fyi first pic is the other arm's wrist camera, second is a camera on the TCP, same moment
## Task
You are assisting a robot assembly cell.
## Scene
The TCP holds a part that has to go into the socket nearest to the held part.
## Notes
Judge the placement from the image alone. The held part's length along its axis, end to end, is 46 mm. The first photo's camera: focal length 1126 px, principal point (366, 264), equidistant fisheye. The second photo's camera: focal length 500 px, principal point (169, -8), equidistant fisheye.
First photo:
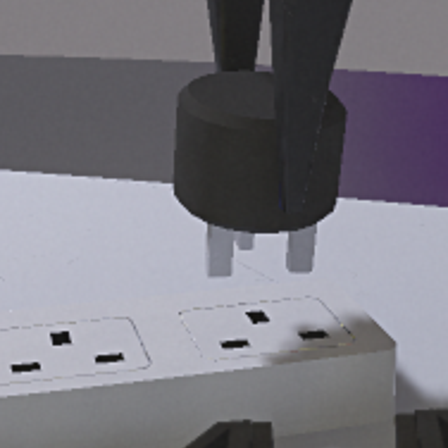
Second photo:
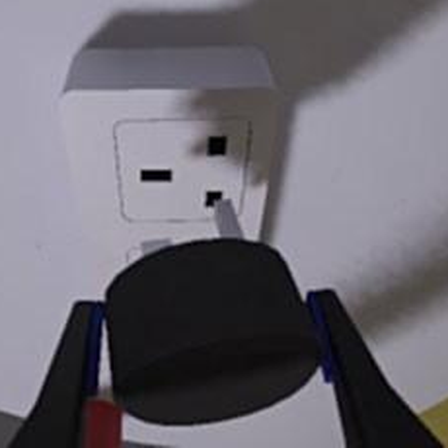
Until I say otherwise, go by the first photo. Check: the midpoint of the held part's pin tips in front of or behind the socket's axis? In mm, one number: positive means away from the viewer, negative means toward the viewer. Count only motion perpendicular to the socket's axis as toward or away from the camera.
-0.7
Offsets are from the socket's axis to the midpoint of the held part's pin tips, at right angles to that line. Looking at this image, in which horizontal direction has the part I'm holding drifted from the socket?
To the left.
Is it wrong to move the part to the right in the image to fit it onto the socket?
No
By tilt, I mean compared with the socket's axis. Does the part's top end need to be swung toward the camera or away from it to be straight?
The top end needs to be swung away from the camera.
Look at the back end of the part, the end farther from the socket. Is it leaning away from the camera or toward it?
Toward it
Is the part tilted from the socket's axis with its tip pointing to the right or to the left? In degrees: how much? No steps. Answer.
left, 4.5°
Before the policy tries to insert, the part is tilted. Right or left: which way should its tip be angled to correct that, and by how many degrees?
Right, 4.5 degrees
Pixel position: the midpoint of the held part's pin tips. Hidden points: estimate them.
(249, 256)
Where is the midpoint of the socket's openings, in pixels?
(265, 326)
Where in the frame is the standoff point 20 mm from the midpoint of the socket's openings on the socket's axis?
(264, 258)
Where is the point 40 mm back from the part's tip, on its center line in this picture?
(260, 115)
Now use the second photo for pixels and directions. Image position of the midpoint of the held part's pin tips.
(184, 239)
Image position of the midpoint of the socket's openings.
(182, 175)
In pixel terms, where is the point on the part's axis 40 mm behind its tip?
(217, 371)
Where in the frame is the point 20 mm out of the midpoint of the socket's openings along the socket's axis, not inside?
(185, 228)
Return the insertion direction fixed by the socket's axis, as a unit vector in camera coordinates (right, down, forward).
[-0.02, -0.40, 0.91]
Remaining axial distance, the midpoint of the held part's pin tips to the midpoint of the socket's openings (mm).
20.7 mm
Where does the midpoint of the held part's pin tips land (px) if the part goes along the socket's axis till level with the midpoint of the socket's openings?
(181, 185)
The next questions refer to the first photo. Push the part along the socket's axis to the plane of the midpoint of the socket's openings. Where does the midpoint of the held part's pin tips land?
(250, 327)
